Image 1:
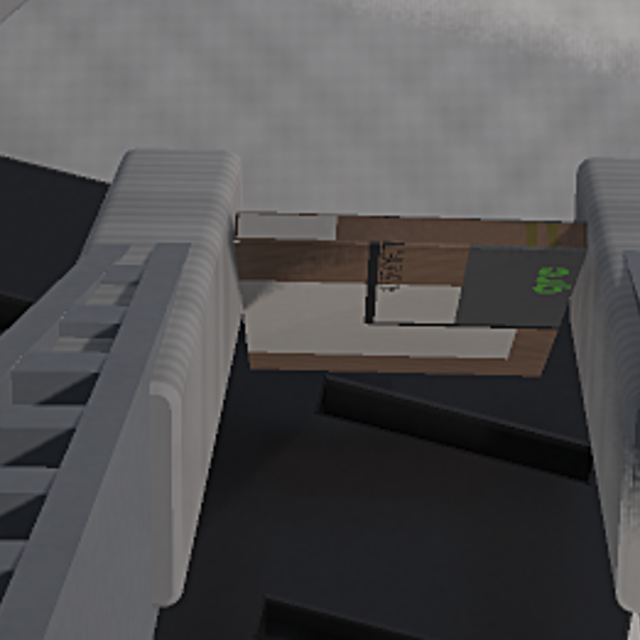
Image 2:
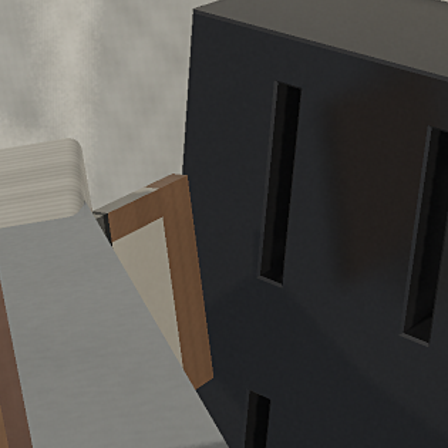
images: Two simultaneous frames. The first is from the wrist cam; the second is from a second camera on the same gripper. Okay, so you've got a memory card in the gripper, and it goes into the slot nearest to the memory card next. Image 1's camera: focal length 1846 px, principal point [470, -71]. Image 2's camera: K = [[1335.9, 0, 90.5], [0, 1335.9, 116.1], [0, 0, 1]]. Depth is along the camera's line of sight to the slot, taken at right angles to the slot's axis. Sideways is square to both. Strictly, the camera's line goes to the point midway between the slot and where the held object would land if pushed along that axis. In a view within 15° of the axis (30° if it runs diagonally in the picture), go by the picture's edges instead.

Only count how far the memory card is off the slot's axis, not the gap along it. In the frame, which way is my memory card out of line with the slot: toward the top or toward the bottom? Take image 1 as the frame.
top
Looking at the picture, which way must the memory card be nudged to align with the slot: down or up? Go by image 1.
Down
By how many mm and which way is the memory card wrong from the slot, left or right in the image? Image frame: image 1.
6 mm left
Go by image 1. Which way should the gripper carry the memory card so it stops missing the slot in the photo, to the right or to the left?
It should carry it to the right.
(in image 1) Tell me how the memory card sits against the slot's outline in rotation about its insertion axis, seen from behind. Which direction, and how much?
Counterclockwise, 13.0 degrees
